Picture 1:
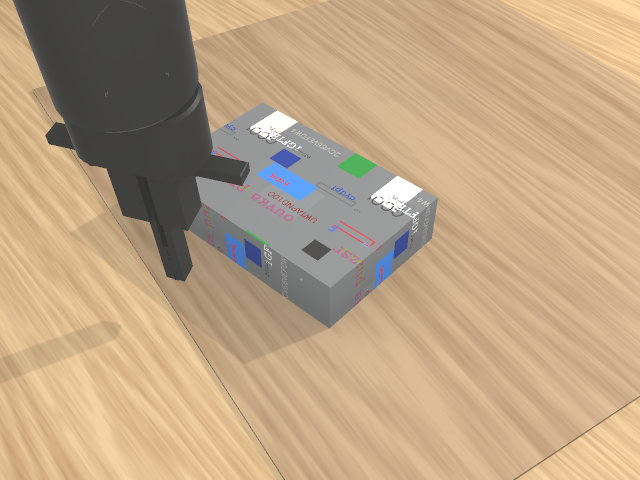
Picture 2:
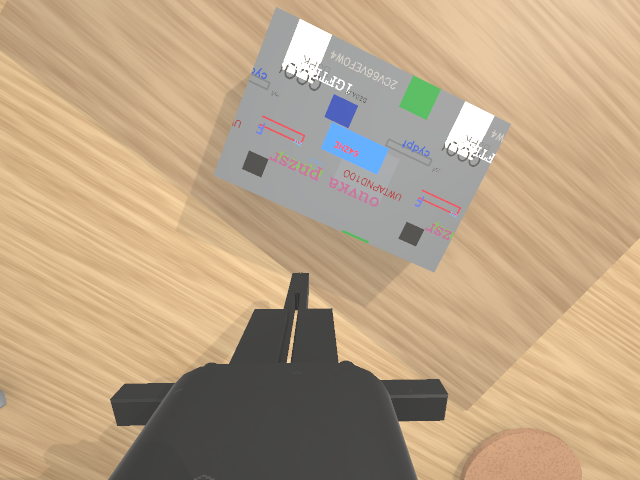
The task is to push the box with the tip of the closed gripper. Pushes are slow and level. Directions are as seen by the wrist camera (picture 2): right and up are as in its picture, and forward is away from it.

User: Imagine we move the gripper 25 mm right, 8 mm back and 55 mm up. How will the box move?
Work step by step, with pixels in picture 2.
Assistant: The push goes from (301, 280) to (344, 185).
In picture 2, it goes mostly up.
The center of mass is at (356, 155).
The push's line passes through the center of mass.
Pushing up, through the center of mass, slides it with almost no turn.
Answer: It slides along with almost no turn.
